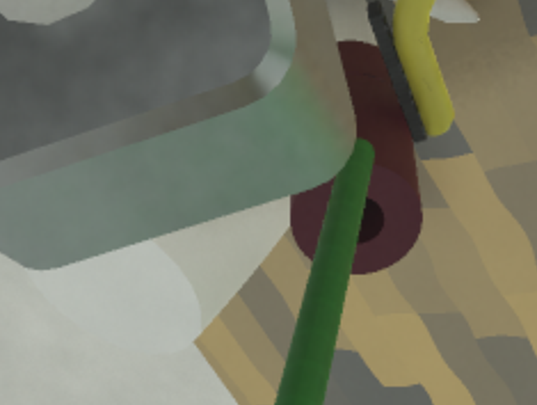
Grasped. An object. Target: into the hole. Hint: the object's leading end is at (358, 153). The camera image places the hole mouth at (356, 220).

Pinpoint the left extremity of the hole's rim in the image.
(327, 222)
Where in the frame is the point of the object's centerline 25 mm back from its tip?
(344, 212)
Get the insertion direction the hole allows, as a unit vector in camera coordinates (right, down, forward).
[0.06, -0.55, 0.83]
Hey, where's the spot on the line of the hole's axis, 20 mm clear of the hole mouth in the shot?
(360, 291)
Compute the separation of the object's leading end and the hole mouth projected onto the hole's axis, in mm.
1.8 mm
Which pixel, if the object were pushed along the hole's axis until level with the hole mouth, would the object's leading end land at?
(358, 148)
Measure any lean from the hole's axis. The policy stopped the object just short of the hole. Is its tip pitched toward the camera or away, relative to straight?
Its tip is pitched away from the camera.
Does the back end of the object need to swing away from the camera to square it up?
Yes
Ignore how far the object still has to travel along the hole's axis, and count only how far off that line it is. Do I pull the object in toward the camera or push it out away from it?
Push it out away from the camera, 13.0 mm.
